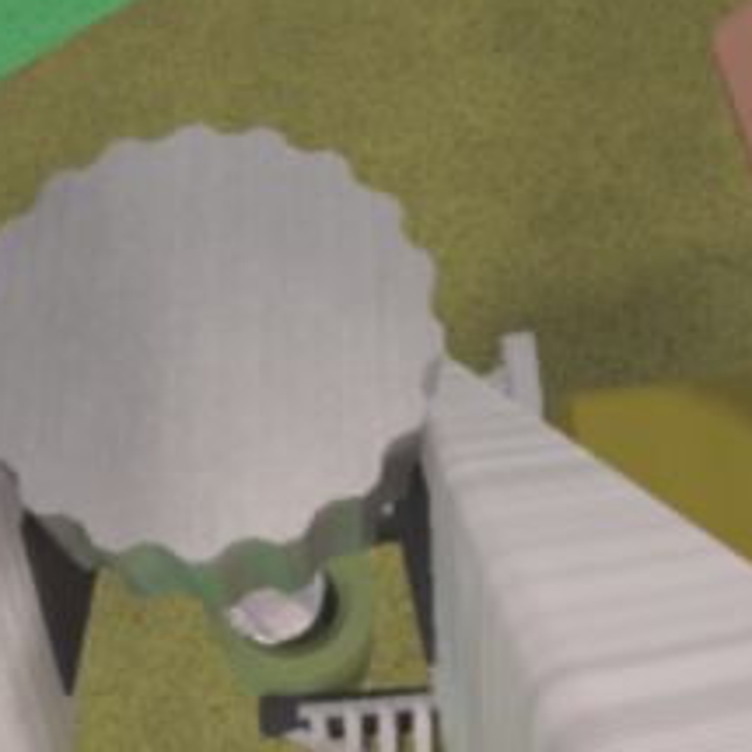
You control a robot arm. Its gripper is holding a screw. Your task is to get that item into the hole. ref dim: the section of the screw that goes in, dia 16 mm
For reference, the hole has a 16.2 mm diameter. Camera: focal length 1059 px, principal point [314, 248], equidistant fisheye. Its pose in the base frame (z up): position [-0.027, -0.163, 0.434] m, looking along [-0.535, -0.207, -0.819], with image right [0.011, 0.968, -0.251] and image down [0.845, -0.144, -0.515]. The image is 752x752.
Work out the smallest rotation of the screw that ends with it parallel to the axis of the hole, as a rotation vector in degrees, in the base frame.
[0, 0, 0]
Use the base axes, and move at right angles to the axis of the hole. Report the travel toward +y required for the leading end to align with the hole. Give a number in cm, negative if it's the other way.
+0.2
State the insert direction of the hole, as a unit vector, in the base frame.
[0.00, -0.22, -0.98]
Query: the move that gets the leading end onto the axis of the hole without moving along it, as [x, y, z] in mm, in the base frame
[-2.1, 2.0, -0.5]
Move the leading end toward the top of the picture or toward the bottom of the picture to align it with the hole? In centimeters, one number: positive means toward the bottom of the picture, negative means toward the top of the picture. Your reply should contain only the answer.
-0.2
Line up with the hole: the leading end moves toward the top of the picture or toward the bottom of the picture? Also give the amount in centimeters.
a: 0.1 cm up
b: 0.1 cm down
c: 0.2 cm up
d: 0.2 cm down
c
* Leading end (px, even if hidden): [271, 594]
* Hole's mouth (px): [289, 597]
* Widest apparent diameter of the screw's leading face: 95 px
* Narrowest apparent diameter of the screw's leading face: 90 px
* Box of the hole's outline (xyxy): [240, 551, 338, 645]
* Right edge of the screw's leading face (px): [319, 593]
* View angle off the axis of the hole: 14 degrees
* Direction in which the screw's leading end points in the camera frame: [0.03, 0.53, 0.84]
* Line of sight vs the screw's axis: 14 degrees
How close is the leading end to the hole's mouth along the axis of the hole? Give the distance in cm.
Unclear when looking along the axis: probably 0 to 1.7 cm. A look from the side would settle it.
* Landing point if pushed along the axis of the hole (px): [276, 610]
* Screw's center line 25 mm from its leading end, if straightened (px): [258, 549]
